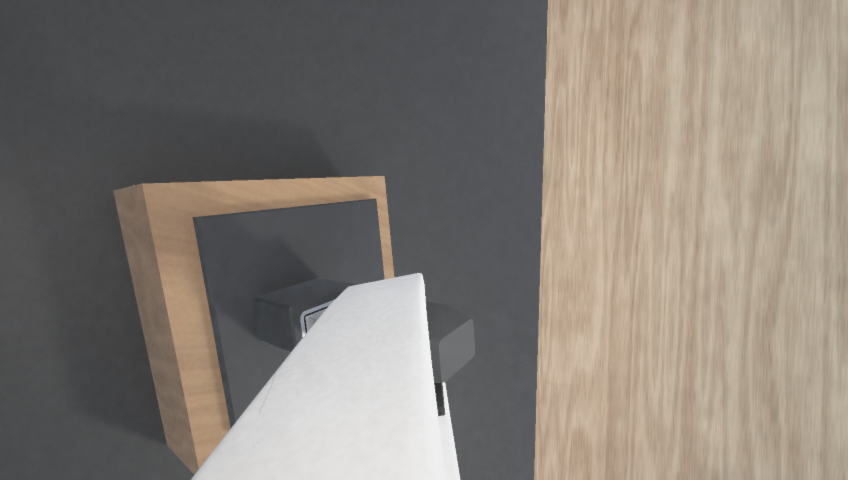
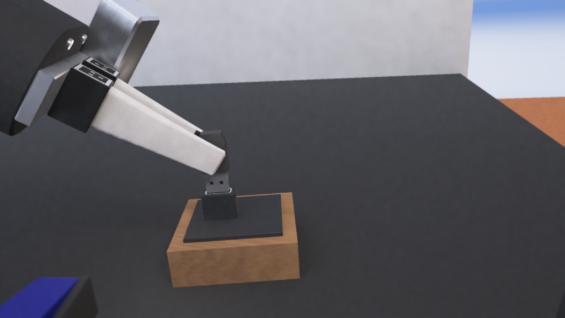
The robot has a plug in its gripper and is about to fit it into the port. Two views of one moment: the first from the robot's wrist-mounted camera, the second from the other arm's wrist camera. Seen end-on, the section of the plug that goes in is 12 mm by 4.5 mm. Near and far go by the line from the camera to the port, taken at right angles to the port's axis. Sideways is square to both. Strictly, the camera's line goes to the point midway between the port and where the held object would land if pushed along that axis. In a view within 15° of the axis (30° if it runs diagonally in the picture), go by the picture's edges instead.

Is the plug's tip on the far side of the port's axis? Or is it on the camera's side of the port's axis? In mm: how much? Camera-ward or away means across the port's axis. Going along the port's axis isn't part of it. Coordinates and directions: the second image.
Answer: 0 mm
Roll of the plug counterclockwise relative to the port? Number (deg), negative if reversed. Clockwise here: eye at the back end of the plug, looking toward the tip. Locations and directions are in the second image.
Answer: 0.0
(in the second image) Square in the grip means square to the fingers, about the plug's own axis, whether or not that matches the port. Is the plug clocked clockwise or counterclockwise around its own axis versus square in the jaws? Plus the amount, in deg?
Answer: 12.1° clockwise
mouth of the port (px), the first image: (329,316)
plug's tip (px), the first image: (329,317)
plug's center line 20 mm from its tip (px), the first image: (397,333)
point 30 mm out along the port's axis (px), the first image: (440,344)
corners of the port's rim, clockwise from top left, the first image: (303,315), (350,297), (352,318), (306,339)
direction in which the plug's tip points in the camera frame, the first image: [-0.80, -0.02, 0.60]
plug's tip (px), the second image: (218,190)
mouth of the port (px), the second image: (218,191)
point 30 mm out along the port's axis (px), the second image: (212,138)
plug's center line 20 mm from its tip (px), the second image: (214,156)
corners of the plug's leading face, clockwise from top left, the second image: (207,190), (229,188), (228,191), (206,193)
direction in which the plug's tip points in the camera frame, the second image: [0.06, 0.94, 0.34]
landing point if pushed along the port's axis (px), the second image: (218,191)
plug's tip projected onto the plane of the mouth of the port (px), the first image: (328,316)
